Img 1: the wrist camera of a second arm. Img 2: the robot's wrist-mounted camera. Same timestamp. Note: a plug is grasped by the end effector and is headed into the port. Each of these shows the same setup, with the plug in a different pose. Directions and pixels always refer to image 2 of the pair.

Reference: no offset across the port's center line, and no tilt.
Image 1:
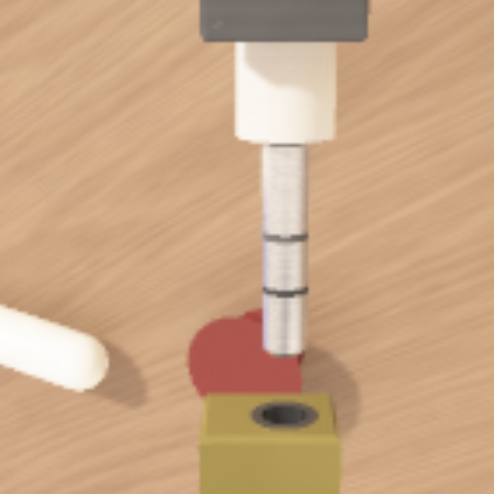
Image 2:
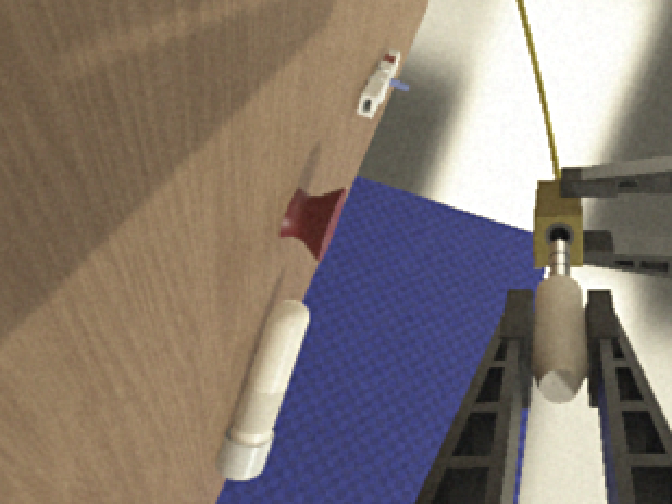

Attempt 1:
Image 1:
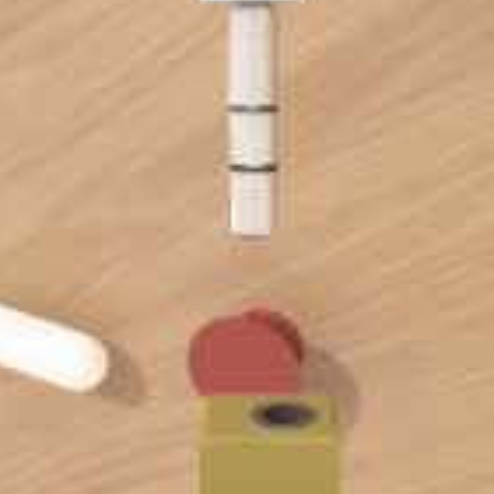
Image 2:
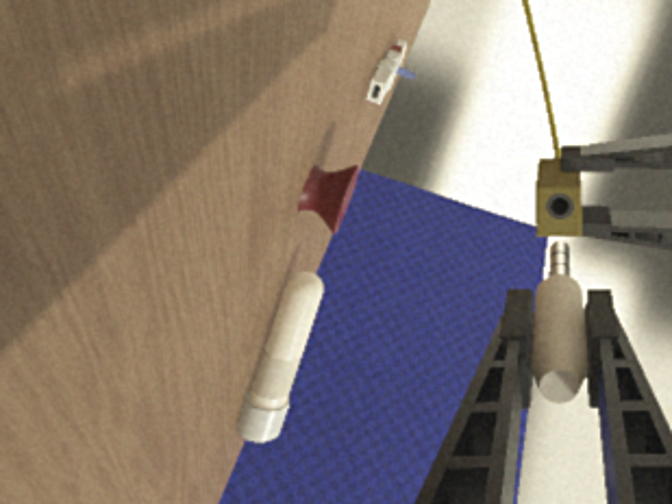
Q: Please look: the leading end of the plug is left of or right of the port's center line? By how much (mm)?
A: 0 mm
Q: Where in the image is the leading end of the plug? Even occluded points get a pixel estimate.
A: [559, 248]
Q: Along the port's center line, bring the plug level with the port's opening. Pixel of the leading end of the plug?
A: [559, 217]
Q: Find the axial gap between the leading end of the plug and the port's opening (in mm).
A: 26 mm

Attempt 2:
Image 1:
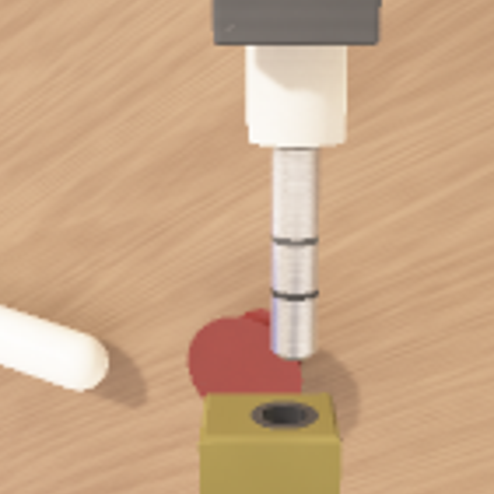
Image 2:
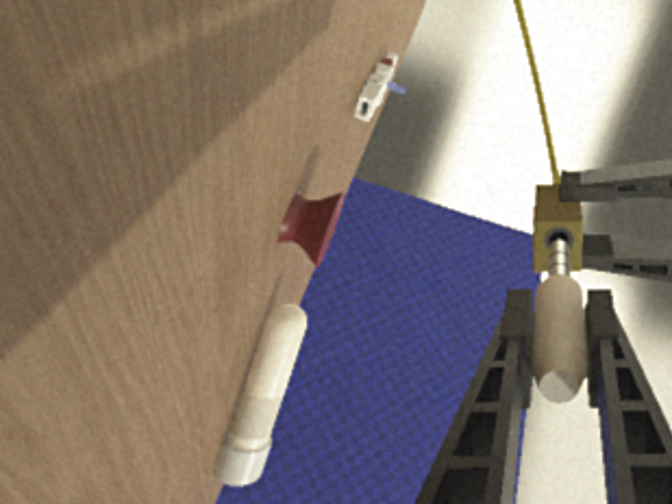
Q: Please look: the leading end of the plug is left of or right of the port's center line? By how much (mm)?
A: 0 mm
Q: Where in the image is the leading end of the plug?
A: [559, 248]
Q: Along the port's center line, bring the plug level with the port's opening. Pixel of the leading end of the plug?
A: [559, 236]
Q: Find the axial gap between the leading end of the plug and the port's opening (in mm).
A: 9 mm
